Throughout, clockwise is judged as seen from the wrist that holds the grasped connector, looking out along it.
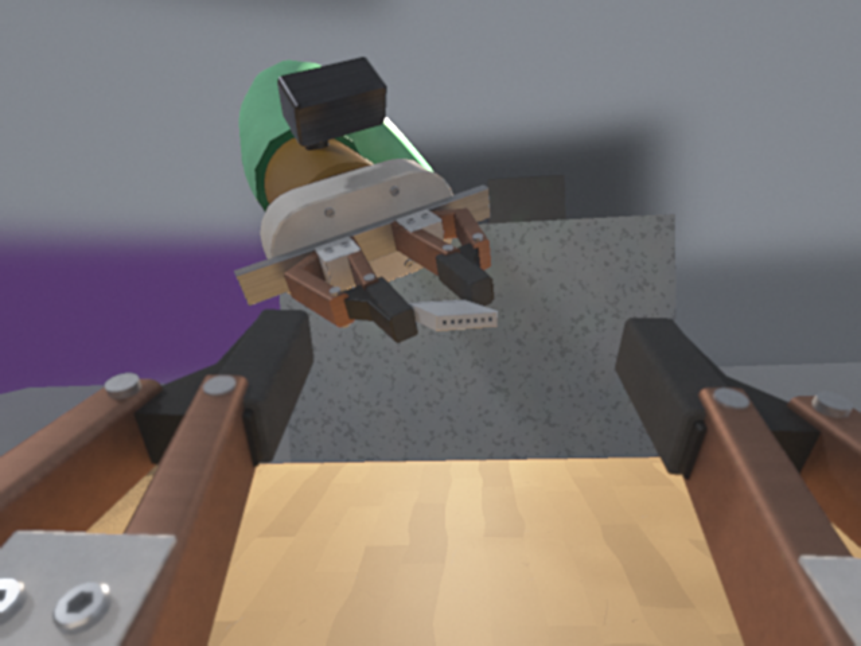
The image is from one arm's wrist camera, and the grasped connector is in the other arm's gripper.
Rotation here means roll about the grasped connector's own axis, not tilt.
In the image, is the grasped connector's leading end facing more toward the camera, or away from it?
toward

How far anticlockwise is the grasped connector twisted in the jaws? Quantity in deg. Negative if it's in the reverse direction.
18

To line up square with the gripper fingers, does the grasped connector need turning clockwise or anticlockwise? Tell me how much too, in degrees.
clockwise, 18°
